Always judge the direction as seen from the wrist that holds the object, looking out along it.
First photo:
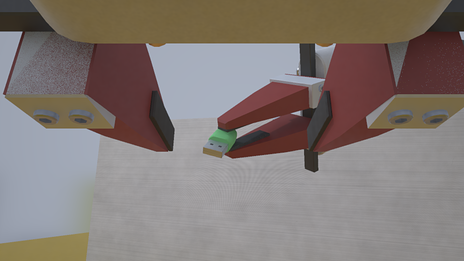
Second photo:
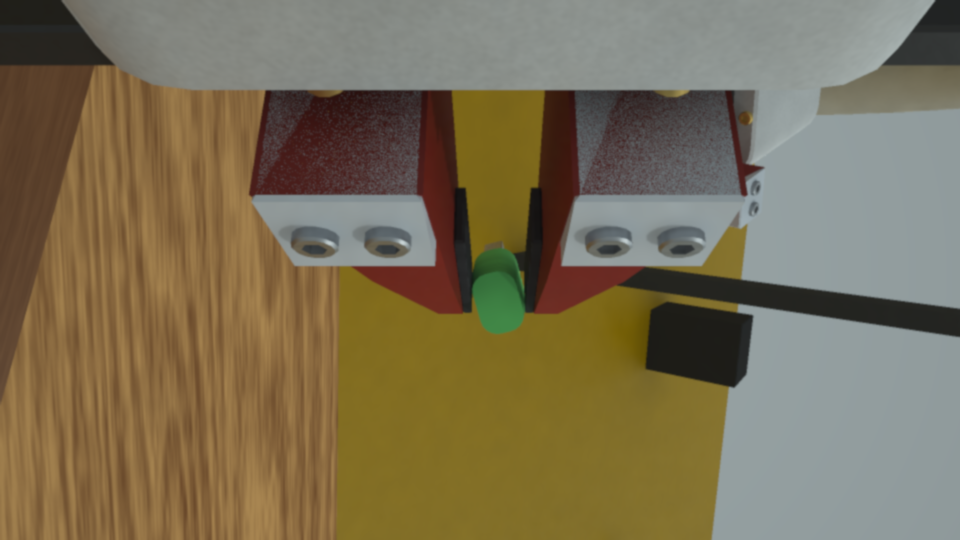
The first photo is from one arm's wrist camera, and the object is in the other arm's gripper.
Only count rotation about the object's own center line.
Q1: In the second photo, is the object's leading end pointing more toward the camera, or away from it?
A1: away

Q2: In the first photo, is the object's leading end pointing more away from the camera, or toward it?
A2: toward

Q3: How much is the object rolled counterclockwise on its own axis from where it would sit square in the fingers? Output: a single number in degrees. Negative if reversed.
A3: 15
